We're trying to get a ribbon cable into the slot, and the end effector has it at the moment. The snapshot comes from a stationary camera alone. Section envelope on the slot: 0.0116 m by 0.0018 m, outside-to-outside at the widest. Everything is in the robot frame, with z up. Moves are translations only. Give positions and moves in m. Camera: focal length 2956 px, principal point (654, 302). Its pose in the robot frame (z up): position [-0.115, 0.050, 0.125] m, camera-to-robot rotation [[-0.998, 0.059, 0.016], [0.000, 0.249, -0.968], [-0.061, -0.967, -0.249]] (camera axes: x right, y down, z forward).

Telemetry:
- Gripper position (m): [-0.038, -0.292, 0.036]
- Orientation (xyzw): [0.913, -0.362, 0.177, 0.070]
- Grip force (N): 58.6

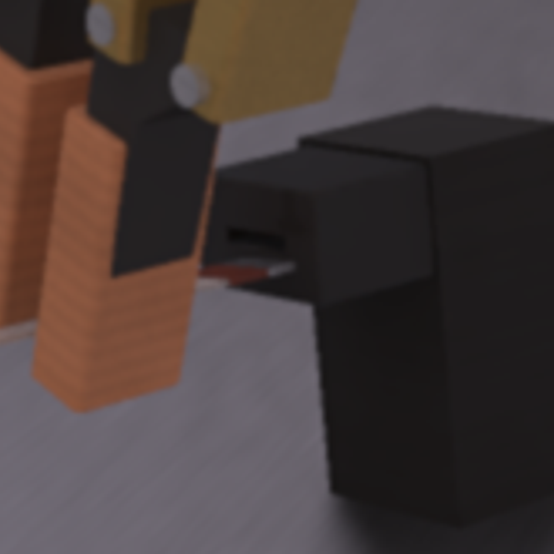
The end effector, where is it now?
[-0.038, -0.292, 0.036]
